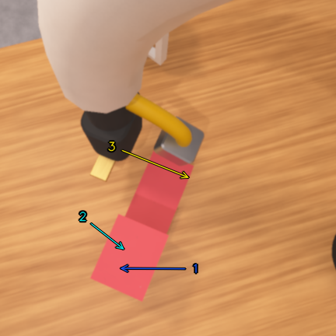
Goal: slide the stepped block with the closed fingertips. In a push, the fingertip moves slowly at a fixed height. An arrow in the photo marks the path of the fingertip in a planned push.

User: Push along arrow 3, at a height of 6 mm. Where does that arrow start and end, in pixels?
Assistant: From (122, 150) to (187, 177)

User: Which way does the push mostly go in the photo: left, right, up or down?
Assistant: right

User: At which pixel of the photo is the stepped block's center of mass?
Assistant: (137, 242)

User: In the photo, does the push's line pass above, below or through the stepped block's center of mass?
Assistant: Above it

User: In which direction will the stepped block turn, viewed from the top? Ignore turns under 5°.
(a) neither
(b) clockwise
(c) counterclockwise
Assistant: b
